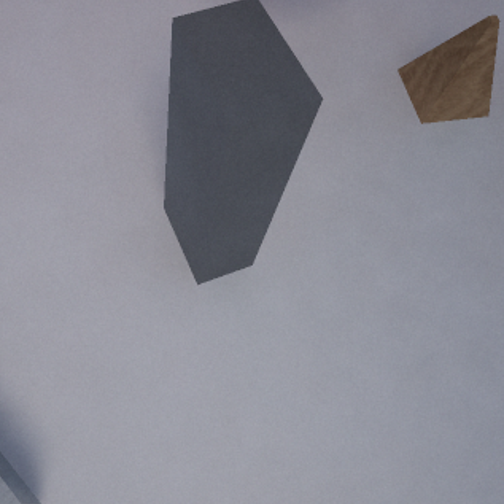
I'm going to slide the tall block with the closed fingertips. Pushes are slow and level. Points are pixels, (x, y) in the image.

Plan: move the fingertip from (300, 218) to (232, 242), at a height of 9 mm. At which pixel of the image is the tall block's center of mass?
(221, 168)

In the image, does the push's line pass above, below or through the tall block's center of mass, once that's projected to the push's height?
Below it

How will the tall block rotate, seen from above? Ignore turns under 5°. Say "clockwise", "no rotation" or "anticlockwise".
clockwise
